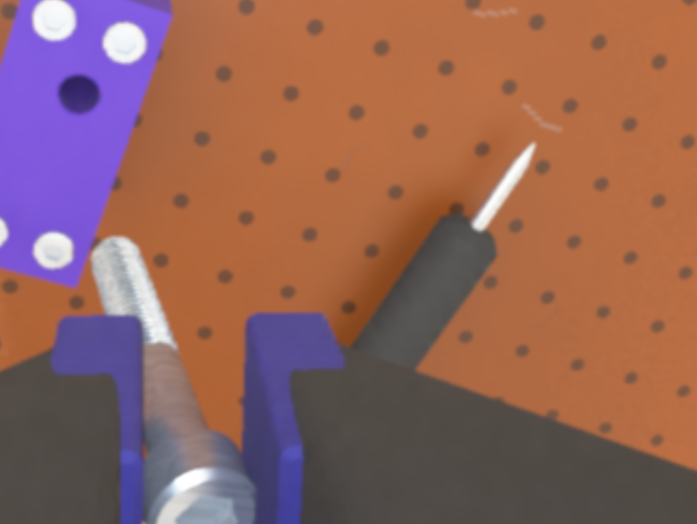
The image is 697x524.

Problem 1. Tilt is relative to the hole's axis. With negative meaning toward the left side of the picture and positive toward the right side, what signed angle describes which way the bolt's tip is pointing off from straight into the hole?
-10°
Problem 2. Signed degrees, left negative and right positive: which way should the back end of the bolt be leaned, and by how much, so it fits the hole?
-10°
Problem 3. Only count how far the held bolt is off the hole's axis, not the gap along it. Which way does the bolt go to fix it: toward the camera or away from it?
Toward the camera, 3.9 mm.
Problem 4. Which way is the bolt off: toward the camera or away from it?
Away from the camera, 3.9 mm.
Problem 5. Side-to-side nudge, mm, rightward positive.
-6.5 mm
